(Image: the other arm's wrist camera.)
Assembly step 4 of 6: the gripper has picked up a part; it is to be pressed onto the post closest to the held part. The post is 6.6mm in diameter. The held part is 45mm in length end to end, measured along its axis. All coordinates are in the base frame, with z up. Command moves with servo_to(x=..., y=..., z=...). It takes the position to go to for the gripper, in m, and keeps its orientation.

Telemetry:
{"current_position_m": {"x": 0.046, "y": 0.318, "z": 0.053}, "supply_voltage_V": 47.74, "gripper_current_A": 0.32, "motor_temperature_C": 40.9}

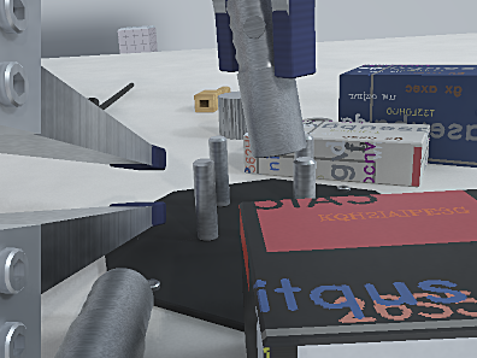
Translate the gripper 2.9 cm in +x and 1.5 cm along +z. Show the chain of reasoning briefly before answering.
Now at {"x": 0.046, "y": 0.318, "z": 0.053}
Move by {"x": 0.029, "y": 0.000, "z": 0.015}
x: 0.046 + 0.029 = 0.075
y: 0.318 + 0.000 = 0.318
z: 0.053 + 0.015 = 0.068
=> servo_to(x=0.075, y=0.318, z=0.068)
